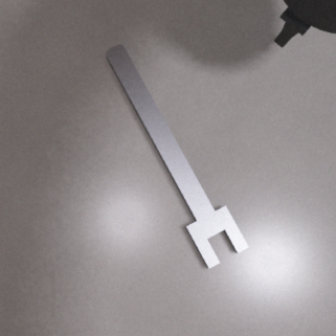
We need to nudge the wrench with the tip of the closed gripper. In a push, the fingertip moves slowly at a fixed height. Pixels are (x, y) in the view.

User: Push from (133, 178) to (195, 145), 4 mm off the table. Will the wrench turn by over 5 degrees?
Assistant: Yes.
